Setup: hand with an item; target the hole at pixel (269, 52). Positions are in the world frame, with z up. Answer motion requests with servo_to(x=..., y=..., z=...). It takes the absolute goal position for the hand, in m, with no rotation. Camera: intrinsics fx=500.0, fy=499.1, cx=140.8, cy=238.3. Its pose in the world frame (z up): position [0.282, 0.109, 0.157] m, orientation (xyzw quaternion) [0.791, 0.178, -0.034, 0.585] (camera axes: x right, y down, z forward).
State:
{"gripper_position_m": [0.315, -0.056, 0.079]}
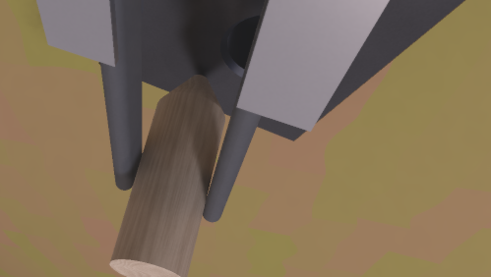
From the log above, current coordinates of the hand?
[0.315, -0.056, 0.079]
